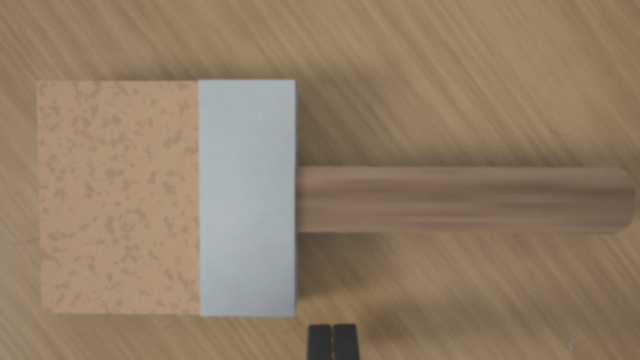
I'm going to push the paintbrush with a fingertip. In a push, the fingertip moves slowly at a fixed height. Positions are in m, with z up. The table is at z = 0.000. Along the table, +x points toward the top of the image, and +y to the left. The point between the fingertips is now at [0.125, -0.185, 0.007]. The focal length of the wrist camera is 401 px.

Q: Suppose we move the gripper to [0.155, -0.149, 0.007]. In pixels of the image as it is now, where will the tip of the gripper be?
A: [206, 239]

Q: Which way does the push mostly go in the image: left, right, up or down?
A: left

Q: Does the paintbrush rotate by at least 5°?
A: Yes
